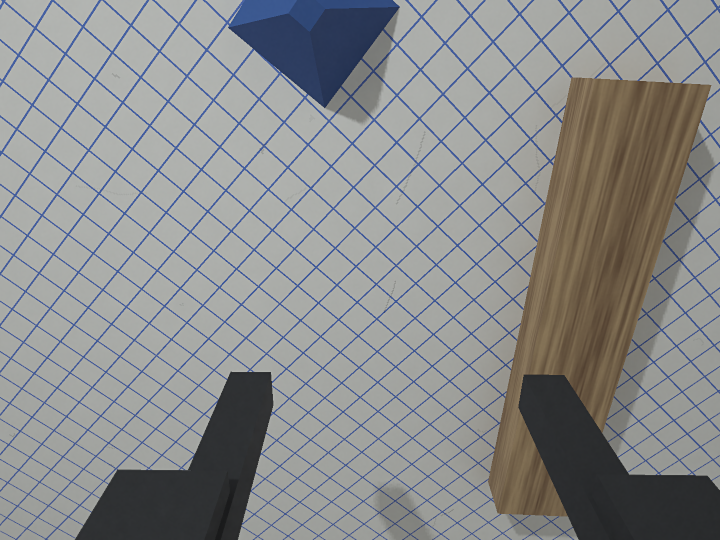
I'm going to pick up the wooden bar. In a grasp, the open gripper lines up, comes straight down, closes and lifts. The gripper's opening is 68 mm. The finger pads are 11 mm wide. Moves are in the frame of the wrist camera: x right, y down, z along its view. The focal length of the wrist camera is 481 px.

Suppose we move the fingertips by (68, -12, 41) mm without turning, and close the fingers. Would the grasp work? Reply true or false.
true

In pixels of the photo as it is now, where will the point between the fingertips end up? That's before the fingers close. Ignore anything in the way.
(574, 326)

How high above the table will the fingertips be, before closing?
5 mm

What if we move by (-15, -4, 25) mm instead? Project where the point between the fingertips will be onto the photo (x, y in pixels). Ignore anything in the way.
(346, 356)

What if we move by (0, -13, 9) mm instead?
(393, 336)

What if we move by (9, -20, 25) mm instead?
(419, 308)

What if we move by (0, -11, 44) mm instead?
(387, 327)

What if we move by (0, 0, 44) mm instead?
(387, 357)

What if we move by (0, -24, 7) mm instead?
(394, 297)
